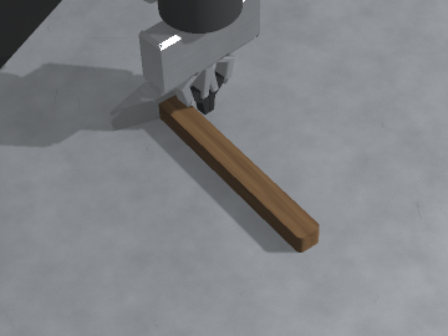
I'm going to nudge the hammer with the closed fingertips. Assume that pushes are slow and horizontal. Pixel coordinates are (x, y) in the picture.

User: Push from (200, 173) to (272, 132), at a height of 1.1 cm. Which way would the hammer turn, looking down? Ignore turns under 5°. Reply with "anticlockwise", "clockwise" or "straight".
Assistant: anticlockwise
